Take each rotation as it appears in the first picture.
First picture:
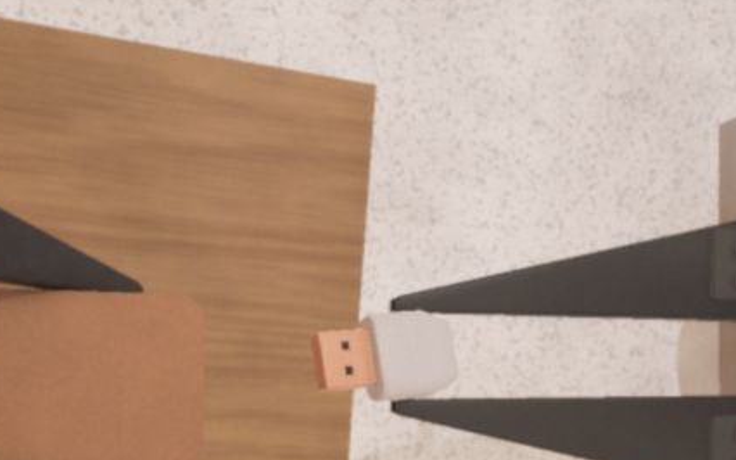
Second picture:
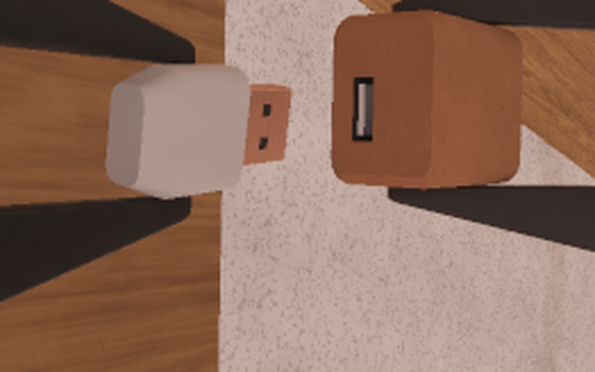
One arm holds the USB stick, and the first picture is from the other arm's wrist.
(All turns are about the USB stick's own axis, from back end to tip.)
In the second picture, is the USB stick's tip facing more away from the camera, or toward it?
Away

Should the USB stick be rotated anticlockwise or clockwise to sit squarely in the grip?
Clockwise

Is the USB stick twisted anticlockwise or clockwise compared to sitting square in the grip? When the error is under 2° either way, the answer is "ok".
Anticlockwise
